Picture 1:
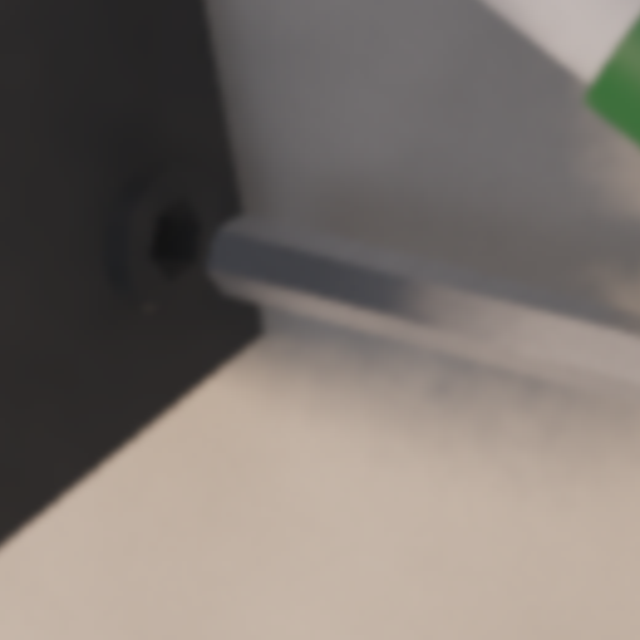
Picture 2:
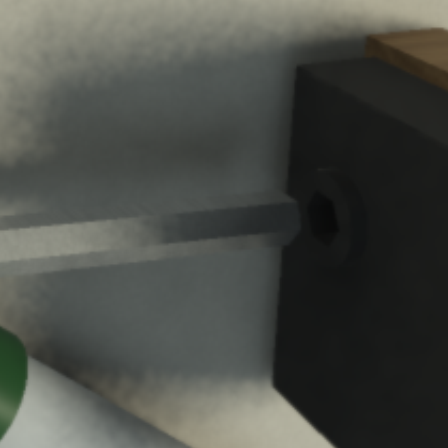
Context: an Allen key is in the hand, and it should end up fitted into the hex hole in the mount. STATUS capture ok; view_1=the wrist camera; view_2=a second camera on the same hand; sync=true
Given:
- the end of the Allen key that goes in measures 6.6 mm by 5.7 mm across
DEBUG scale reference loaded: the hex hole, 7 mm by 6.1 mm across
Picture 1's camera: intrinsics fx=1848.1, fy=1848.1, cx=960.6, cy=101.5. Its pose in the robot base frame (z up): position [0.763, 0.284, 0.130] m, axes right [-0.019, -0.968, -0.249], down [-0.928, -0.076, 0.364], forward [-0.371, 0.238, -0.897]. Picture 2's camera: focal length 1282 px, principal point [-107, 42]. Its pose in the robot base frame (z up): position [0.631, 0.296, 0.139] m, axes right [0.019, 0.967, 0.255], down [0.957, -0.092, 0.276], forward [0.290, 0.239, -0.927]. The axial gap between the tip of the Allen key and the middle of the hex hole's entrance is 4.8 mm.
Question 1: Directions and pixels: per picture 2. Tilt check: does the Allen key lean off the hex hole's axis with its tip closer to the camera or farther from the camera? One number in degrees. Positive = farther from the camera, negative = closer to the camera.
7
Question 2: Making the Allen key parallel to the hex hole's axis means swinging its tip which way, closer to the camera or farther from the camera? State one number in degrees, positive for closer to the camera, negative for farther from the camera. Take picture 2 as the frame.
7
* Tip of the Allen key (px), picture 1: [230, 252]
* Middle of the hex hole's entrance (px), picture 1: [176, 239]
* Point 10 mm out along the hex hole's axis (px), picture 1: [284, 250]
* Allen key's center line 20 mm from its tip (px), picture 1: [440, 306]
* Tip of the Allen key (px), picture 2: [286, 217]
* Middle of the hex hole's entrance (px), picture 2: [322, 218]
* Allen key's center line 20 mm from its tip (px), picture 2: [142, 231]
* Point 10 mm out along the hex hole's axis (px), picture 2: [248, 228]
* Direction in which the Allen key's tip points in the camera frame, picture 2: [0.93, -0.04, 0.35]
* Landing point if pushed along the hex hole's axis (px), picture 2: [322, 212]
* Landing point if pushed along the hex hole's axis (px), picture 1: [179, 246]
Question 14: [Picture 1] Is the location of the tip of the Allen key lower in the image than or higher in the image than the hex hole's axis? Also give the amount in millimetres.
1 mm lower
